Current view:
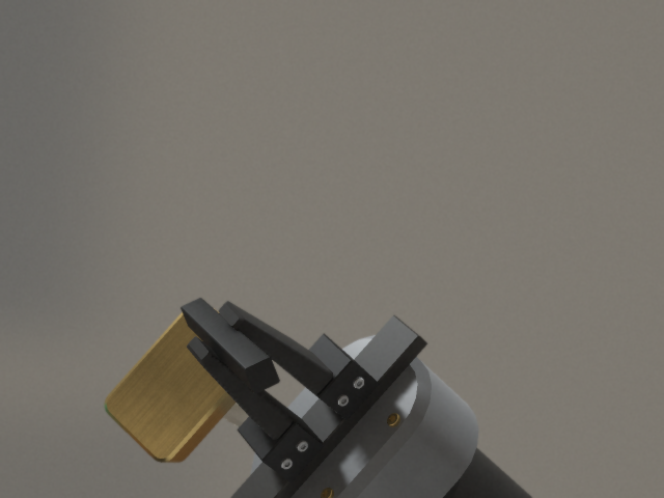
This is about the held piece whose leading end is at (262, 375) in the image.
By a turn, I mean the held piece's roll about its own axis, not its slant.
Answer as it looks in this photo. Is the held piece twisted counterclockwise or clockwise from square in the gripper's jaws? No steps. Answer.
clockwise
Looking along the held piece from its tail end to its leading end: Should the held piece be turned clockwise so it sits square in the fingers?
yes
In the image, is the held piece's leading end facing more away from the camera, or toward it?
toward
